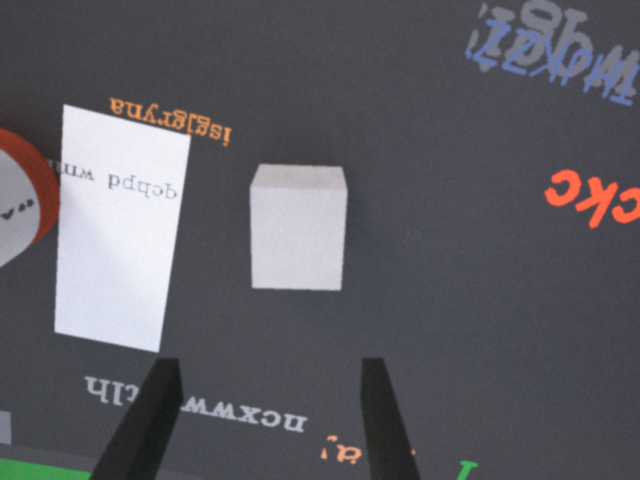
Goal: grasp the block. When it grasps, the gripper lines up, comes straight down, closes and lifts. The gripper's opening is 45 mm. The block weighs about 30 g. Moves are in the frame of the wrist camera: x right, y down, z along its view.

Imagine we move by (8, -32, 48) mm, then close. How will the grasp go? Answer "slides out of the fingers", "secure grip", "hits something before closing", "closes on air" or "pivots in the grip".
secure grip

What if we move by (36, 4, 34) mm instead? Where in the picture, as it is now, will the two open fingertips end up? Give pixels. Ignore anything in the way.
(324, 359) and (462, 358)

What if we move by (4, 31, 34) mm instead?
(225, 443) and (363, 442)

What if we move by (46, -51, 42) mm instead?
(354, 193) and (484, 194)

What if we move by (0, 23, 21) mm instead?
(202, 436) and (354, 436)

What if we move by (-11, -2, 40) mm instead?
(186, 336) and (319, 336)

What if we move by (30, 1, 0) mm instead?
(300, 381) and (479, 381)

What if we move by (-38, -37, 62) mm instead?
(132, 234) and (249, 234)

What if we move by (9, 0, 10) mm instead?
(226, 368) and (391, 367)
